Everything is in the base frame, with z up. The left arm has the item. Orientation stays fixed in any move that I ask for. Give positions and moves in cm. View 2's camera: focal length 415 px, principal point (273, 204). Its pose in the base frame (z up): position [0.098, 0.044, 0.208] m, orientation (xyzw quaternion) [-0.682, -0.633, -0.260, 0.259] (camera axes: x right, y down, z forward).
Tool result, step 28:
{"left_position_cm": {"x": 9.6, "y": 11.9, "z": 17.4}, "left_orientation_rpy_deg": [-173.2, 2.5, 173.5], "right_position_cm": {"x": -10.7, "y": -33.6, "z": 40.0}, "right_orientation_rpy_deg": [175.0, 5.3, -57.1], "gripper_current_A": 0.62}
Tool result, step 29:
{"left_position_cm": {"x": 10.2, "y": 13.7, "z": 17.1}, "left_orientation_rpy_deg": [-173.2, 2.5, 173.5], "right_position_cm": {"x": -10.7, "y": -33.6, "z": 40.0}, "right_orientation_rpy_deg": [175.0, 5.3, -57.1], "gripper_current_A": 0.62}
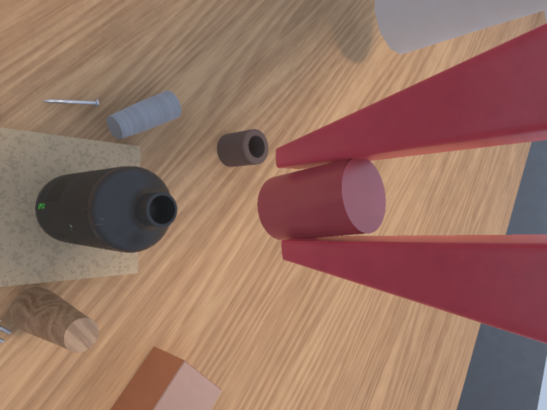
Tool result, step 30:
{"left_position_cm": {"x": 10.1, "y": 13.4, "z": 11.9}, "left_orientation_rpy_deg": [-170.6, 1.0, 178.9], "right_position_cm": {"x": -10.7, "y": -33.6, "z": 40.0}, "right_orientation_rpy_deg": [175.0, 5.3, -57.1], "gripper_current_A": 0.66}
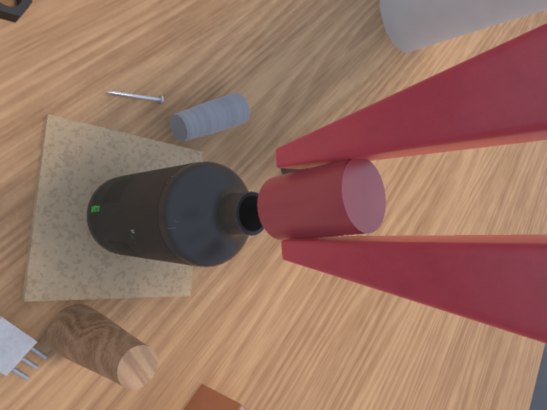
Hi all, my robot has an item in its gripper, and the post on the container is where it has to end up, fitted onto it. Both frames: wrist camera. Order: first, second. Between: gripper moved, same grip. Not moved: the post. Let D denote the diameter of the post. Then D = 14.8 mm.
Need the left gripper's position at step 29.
{"x": 10.2, "y": 13.7, "z": 17.1}

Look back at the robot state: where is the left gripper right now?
{"x": 10.1, "y": 13.4, "z": 11.9}

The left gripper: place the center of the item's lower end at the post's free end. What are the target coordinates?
{"x": 10.2, "y": 13.1, "z": 10.8}
